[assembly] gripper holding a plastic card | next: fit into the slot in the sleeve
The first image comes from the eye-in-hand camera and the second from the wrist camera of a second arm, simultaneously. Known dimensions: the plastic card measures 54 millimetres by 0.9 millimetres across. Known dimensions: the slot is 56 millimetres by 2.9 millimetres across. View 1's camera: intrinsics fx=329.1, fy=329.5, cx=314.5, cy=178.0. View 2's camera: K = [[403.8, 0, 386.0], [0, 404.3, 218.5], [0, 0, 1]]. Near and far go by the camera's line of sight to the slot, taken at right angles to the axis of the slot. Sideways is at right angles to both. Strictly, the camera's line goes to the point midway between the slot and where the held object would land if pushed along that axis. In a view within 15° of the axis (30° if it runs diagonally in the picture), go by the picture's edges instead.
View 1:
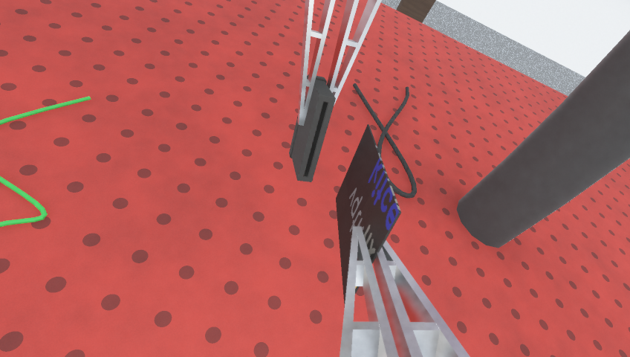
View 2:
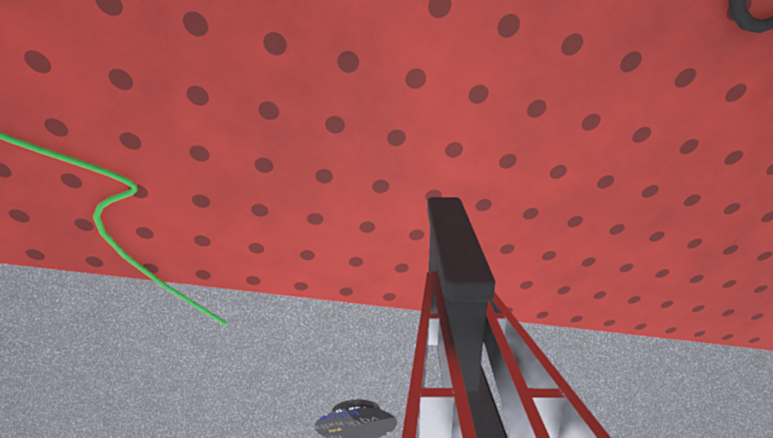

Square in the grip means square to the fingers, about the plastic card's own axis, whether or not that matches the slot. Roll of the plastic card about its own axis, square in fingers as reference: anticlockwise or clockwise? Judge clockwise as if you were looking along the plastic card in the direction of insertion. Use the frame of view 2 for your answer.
Clockwise
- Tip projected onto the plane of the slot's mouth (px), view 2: (494, 330)
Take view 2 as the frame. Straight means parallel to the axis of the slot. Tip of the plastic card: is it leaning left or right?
Right.
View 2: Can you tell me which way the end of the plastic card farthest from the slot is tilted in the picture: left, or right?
Left
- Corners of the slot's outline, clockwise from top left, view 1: (323, 102), (328, 103), (307, 177), (303, 176)
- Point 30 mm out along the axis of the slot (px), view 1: (323, 164)
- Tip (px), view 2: (488, 384)
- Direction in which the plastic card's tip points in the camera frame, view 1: [0.01, -0.50, 0.86]
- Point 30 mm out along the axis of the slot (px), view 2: (444, 383)
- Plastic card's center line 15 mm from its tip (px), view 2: (478, 410)
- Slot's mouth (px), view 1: (315, 142)
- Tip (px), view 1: (351, 163)
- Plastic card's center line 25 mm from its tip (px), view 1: (355, 184)
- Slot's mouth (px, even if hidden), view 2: (448, 326)
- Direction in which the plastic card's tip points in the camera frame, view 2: [0.18, -0.90, -0.40]
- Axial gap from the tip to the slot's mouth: 28 mm
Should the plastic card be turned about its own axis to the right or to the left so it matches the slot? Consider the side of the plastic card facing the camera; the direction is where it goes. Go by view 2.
Left
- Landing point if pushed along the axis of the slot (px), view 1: (340, 143)
